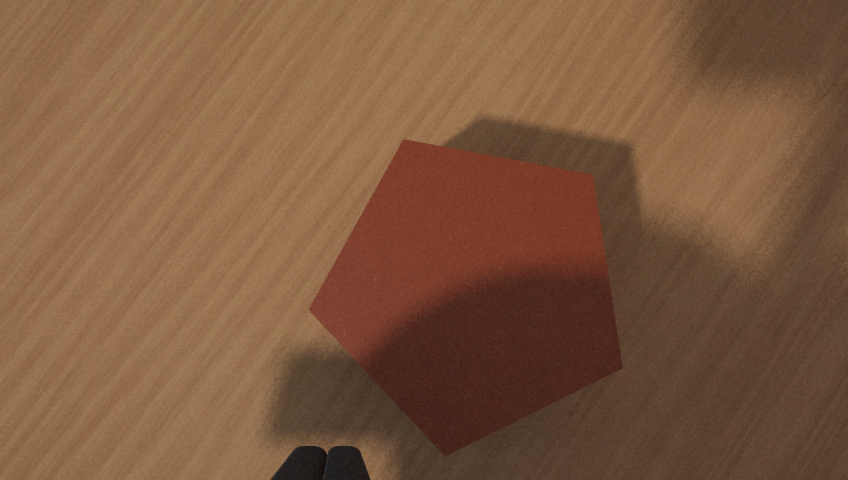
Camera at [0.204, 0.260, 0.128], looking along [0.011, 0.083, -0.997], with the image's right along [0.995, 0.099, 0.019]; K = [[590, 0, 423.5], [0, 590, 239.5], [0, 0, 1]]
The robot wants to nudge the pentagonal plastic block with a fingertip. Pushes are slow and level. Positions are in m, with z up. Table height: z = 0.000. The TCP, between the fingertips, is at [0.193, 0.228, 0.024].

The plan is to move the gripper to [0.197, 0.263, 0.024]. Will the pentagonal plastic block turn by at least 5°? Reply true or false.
true
